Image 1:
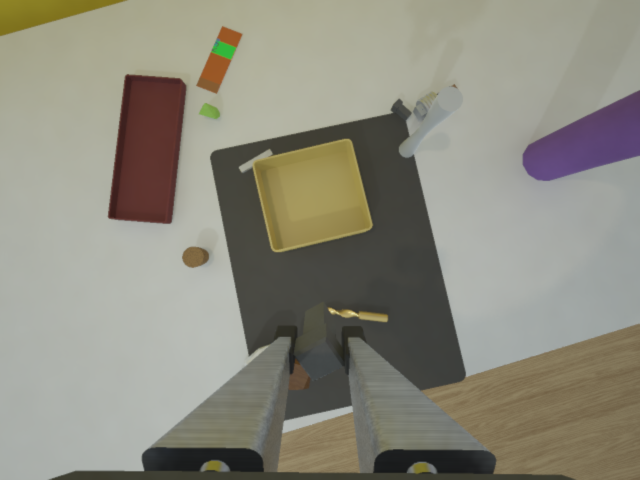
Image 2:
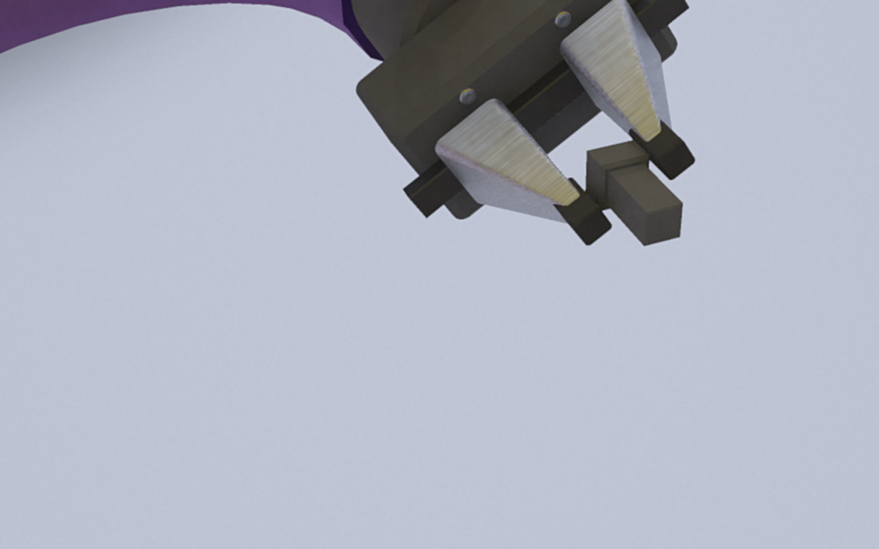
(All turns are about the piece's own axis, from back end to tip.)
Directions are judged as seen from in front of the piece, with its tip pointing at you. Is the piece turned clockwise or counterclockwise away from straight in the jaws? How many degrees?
Clockwise, 31°

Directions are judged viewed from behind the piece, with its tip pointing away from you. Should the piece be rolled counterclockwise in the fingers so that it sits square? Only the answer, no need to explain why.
No

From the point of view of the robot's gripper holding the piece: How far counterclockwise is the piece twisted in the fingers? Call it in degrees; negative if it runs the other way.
31

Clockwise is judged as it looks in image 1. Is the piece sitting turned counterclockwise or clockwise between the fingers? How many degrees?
Counterclockwise, 31°
